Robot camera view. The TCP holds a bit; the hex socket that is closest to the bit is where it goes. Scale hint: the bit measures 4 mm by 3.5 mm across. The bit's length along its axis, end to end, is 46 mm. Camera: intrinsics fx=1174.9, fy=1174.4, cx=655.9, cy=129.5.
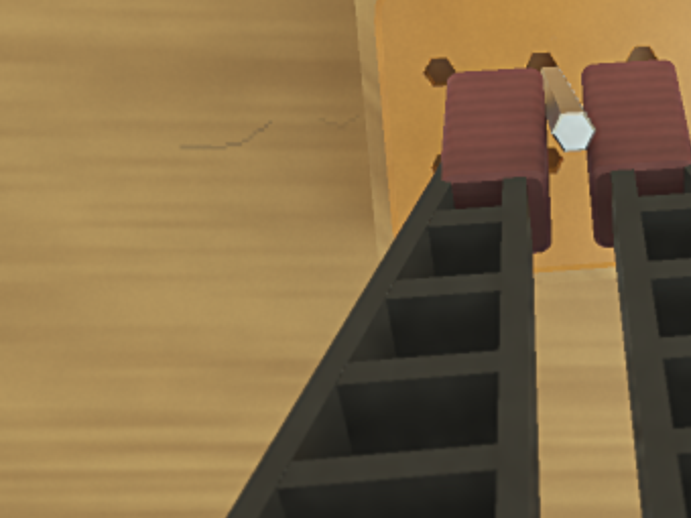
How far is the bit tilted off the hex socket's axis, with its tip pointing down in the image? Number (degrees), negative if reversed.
1
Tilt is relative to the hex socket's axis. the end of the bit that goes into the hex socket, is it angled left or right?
left
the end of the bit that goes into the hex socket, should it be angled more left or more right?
right
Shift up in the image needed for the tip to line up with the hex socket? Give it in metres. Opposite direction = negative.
-0.001
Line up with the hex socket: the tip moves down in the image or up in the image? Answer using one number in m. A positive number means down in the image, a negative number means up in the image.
0.001
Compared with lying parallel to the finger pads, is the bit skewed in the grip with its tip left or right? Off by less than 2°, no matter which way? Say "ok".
left
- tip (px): (551, 80)
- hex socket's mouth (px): (541, 66)
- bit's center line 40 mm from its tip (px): (569, 122)
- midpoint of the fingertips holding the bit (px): (564, 103)
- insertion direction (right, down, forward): [-0.10, -0.16, 0.98]
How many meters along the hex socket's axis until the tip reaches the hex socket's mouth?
Unclear from nearly end-on: probably 0.018 to 0.037 m. A side view would settle it.
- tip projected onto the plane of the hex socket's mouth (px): (548, 56)
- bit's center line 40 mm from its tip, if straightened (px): (556, 131)
